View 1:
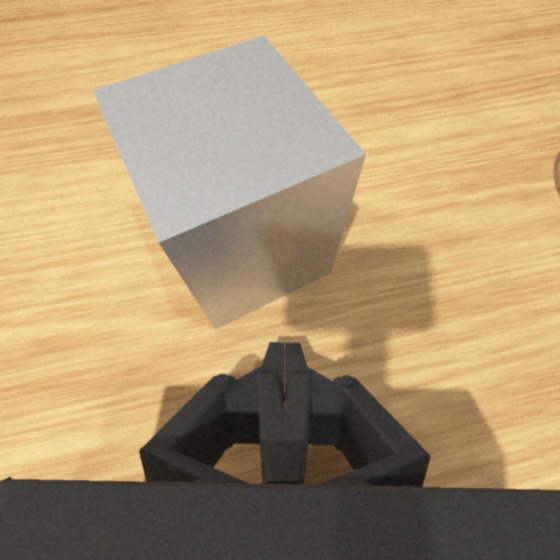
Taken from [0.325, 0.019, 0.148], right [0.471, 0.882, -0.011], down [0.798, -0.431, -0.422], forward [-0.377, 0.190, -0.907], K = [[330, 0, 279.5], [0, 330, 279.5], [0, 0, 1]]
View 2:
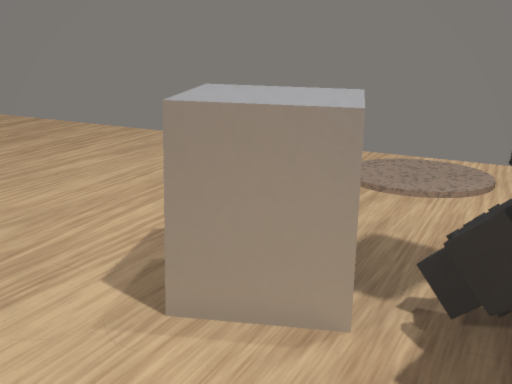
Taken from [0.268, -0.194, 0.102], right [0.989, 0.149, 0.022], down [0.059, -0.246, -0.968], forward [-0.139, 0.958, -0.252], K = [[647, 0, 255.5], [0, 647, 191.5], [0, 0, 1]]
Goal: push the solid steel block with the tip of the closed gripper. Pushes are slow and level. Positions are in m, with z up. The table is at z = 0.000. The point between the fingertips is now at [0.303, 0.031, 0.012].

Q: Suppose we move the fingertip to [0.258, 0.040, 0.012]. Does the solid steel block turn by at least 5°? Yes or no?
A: No

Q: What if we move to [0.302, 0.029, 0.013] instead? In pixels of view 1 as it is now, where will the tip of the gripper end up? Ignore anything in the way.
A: [277, 364]

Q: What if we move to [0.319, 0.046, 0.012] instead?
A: [335, 383]

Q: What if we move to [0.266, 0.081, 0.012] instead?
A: [339, 245]
